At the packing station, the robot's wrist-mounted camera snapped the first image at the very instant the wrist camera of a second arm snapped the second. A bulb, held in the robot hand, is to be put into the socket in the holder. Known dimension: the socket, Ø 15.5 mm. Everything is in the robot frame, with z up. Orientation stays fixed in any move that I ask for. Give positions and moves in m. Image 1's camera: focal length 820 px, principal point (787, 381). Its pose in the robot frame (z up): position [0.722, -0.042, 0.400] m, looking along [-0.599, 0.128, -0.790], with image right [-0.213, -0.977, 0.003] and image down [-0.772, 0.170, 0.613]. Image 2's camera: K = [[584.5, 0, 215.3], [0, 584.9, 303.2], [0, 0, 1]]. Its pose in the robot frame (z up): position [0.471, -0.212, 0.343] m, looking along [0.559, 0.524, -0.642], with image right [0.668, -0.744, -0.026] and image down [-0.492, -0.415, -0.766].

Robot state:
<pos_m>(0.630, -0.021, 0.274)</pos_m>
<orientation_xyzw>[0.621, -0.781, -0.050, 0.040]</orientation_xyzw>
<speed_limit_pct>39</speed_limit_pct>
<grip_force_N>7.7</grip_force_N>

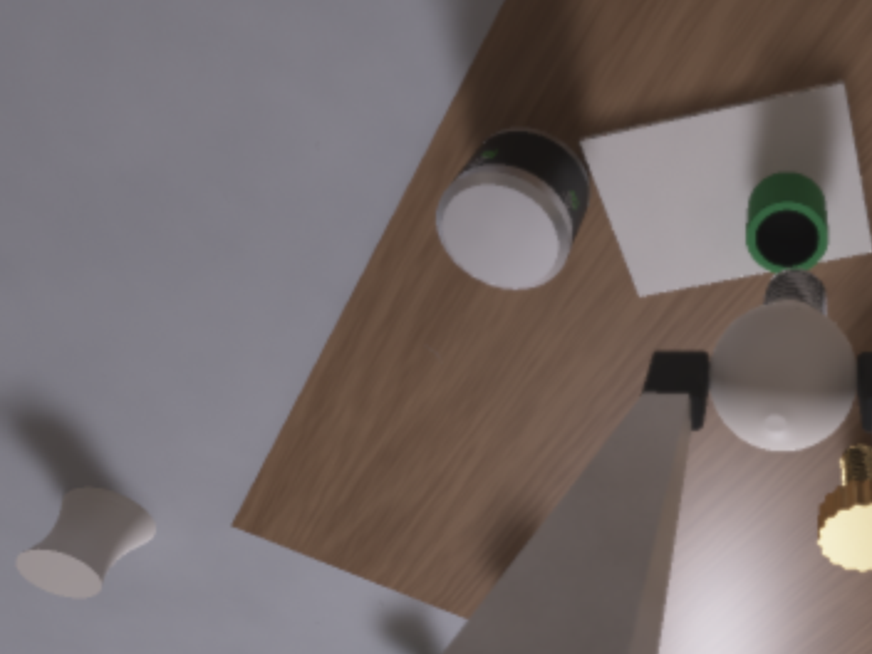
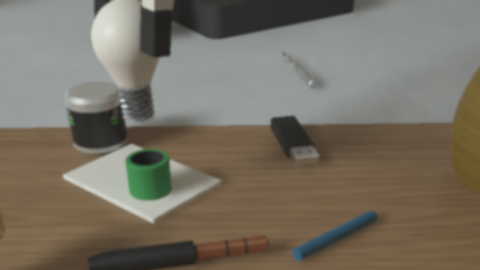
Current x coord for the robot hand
0.630

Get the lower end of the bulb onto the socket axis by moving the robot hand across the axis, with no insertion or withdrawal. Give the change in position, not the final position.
(0.003, 0.001, 0.000)
